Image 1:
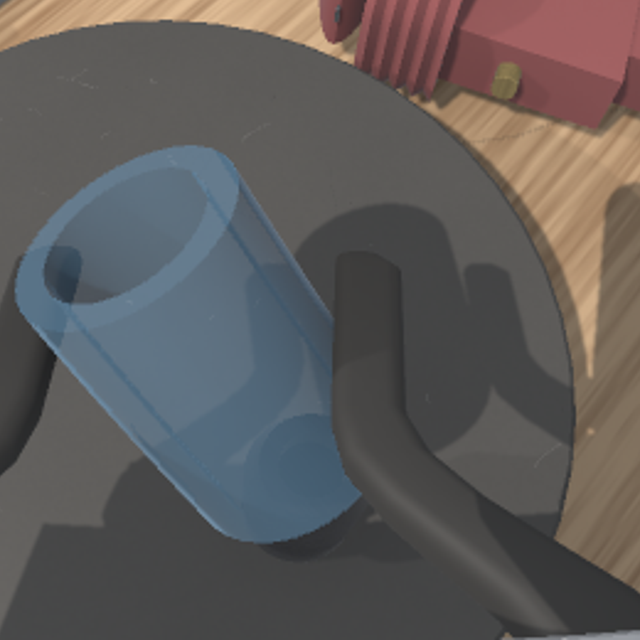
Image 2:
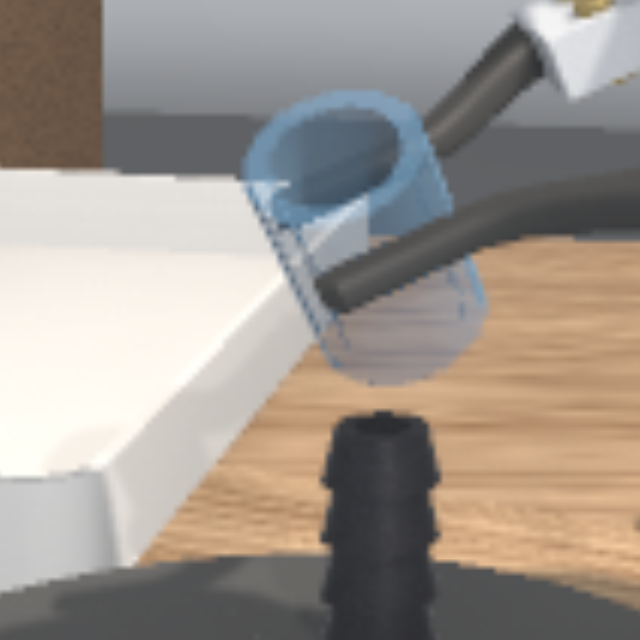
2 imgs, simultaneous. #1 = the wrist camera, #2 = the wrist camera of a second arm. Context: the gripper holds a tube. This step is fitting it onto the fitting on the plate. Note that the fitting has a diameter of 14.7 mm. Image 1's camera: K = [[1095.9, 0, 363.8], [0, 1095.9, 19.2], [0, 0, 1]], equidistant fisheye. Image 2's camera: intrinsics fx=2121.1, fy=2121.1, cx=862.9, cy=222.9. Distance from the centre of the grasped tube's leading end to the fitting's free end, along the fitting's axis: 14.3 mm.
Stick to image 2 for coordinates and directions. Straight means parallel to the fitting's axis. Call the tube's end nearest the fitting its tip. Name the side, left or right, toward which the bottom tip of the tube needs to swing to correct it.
left

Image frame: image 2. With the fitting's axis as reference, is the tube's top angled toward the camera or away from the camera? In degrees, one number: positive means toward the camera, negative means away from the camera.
36

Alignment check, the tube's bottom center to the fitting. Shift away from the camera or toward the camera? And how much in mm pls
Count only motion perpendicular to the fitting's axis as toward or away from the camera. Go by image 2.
Away, 2.5 mm

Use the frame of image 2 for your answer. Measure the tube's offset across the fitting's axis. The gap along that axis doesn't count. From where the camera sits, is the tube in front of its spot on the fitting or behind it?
in front

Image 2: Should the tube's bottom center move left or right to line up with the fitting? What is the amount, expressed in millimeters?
Left, 2.4 mm

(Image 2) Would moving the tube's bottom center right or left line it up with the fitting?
Left
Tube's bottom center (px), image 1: [291, 451]
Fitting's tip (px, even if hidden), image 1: [313, 464]
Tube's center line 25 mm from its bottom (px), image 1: [153, 274]
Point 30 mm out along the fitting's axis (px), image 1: [338, 391]
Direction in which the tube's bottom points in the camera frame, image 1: [0.40, 0.79, 0.46]
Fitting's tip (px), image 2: [382, 425]
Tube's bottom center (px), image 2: [403, 319]
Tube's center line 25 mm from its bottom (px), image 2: [346, 184]
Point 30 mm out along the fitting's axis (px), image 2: [385, 188]
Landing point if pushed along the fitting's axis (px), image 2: [401, 431]
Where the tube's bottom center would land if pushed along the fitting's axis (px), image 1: [284, 479]

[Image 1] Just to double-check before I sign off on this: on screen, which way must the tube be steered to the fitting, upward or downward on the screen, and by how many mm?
Upward, 1.8 mm

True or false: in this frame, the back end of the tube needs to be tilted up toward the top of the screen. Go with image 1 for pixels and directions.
False

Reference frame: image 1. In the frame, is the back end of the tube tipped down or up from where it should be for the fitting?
up
